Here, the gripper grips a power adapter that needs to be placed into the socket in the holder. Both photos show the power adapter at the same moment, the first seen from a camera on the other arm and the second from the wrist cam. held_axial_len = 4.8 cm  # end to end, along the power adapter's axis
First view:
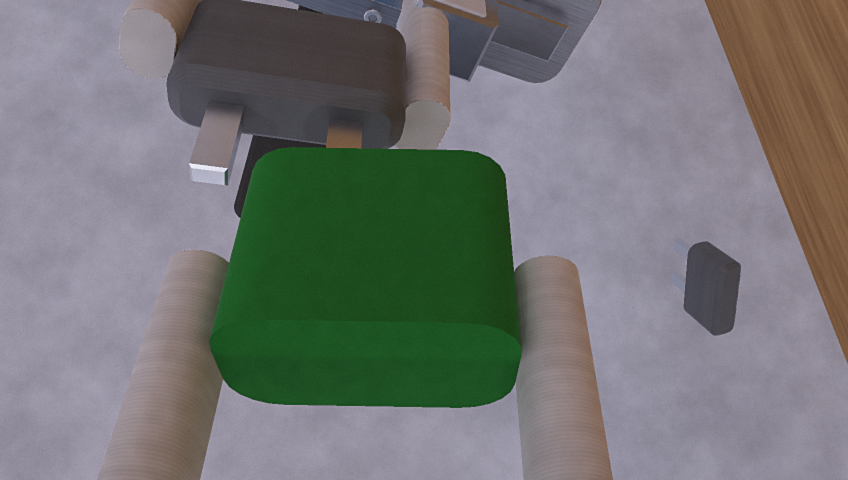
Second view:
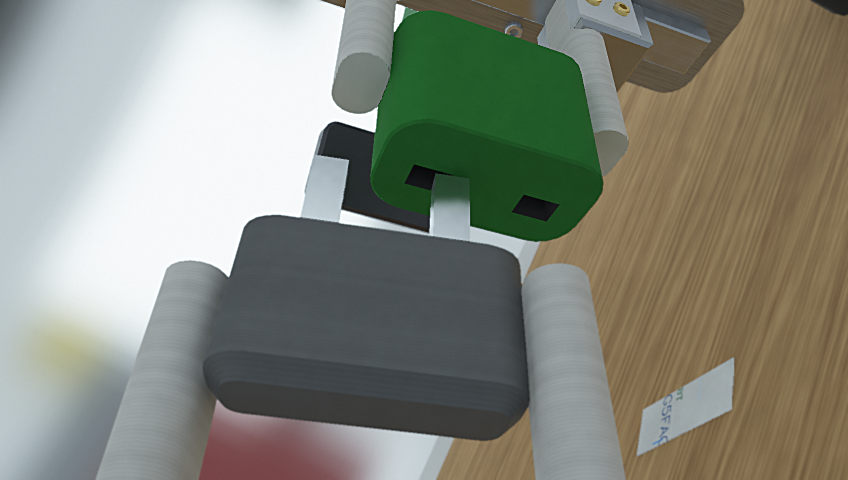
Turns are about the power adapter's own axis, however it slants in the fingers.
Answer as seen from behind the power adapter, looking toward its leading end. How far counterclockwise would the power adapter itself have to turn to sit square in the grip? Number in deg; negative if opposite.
9.6
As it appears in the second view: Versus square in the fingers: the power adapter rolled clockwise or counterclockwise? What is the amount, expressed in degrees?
Clockwise, 9.6 degrees
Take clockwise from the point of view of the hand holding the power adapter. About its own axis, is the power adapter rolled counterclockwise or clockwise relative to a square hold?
Clockwise
